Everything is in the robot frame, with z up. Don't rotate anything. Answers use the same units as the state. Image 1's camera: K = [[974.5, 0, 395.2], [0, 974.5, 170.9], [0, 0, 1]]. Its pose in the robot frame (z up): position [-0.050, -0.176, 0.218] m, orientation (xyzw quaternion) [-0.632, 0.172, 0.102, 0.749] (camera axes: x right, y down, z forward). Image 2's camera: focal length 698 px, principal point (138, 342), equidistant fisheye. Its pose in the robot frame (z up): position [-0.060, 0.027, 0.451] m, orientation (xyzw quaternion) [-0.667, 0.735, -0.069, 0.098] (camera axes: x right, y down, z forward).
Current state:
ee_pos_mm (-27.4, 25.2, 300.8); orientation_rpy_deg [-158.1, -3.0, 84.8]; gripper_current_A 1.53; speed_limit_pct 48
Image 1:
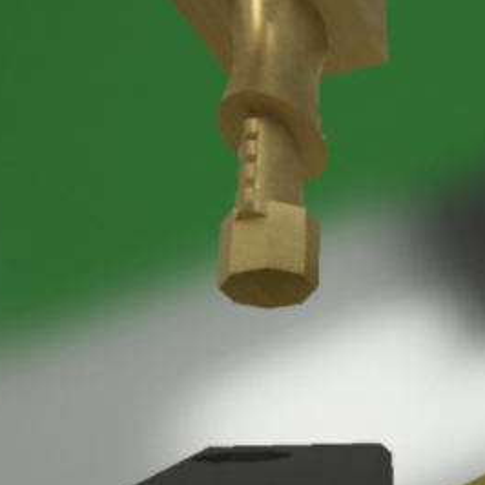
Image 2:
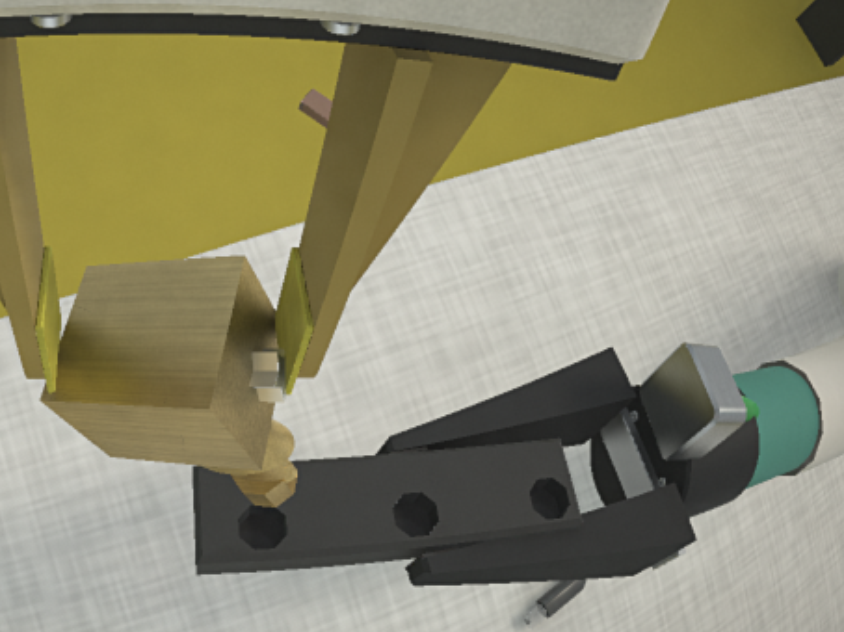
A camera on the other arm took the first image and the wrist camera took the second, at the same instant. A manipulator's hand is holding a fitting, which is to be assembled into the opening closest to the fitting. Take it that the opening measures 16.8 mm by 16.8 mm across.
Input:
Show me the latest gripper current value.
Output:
1.53 A

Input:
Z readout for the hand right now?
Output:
300.8 mm

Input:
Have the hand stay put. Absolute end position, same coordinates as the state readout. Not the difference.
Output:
(-27.4, 25.2, 300.8)
